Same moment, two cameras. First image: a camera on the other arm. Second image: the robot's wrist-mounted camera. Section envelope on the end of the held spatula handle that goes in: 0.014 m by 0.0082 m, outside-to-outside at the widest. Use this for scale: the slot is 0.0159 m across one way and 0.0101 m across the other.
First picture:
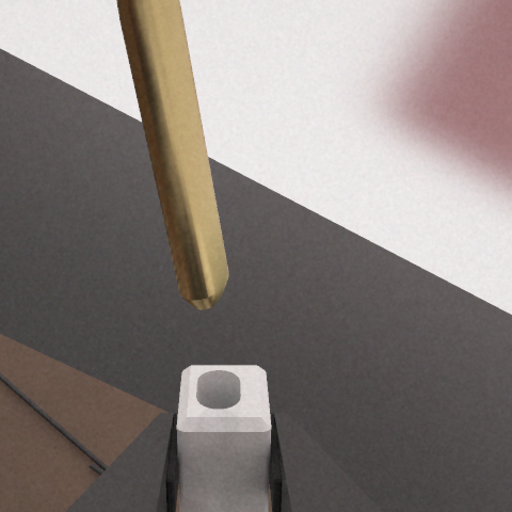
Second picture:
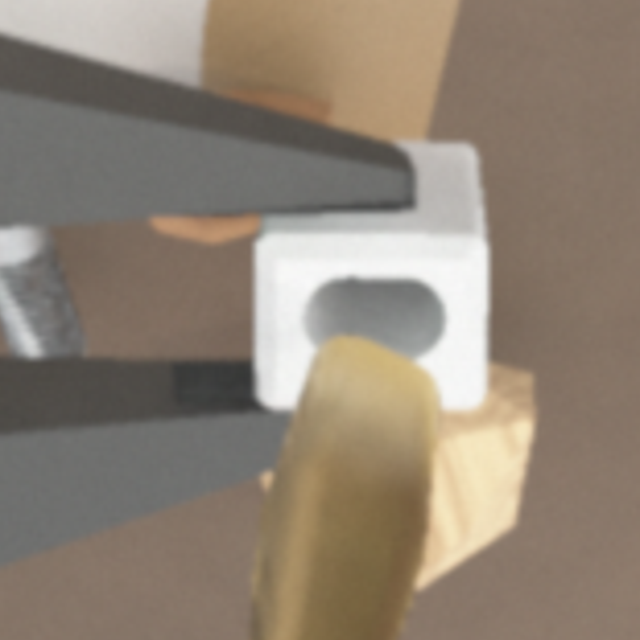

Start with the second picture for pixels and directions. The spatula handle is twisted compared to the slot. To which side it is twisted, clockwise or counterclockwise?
Clockwise
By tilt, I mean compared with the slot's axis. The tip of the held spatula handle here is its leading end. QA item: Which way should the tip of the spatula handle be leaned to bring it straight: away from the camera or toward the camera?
The tip should be leaned 9° toward the camera.
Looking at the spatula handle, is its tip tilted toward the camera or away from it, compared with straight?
away
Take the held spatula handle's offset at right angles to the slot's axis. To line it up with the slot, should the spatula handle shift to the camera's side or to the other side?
the other side
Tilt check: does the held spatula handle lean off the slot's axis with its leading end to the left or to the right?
Right
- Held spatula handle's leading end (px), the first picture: (208, 299)
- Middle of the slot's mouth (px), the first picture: (218, 388)
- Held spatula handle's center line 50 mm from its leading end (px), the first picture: (161, 65)
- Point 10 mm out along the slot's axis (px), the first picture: (218, 351)
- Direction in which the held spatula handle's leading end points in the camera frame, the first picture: [0.16, 0.87, 0.47]
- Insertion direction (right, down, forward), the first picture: [0.00, 0.90, 0.44]
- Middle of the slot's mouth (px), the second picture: (374, 319)
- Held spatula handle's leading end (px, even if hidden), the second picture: (376, 378)
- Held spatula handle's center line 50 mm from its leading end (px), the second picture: (349, 507)
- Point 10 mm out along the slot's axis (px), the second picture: (374, 352)
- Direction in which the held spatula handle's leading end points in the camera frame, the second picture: [0.07, -0.18, 0.98]
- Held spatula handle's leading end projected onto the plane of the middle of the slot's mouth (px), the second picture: (376, 300)
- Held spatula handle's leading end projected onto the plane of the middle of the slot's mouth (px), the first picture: (209, 388)
